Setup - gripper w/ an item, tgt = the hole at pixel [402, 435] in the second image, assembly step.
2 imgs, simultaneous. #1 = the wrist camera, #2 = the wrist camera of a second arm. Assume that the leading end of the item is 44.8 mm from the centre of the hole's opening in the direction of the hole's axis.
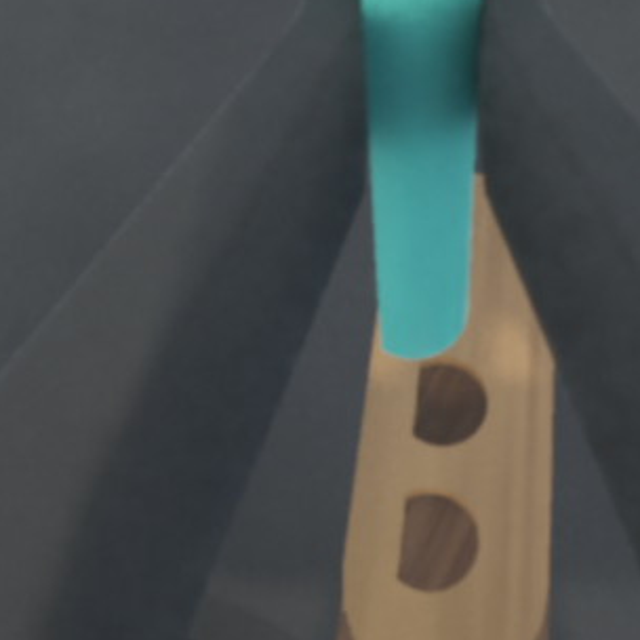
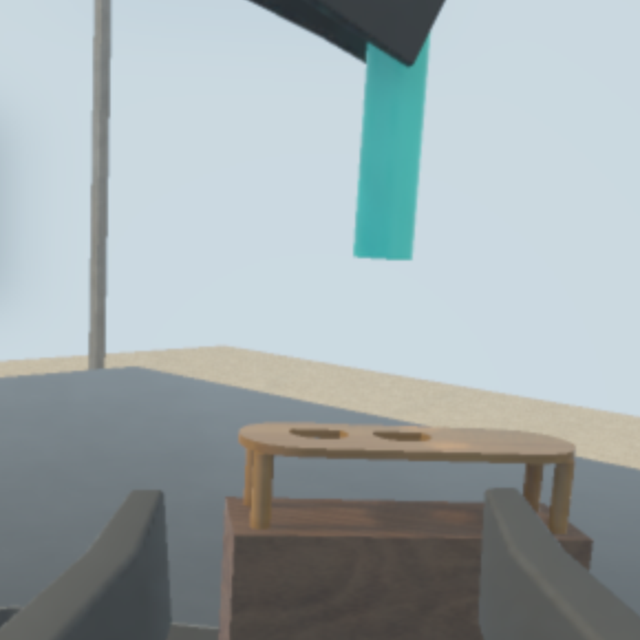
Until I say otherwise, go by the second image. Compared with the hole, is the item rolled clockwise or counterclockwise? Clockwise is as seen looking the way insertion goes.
counterclockwise
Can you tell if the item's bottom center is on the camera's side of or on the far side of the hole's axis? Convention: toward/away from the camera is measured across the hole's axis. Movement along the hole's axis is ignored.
far side
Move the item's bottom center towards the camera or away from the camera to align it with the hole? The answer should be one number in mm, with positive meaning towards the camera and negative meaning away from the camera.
1.8
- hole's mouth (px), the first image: [442, 400]
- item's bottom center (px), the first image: [413, 307]
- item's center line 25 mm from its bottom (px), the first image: [411, 206]
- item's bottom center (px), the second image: [382, 258]
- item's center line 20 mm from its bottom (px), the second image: [388, 177]
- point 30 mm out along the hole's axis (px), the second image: [411, 320]
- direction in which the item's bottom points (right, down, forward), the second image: [-0.06, 0.97, 0.21]
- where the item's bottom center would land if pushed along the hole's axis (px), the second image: [369, 431]
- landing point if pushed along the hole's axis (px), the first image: [415, 445]
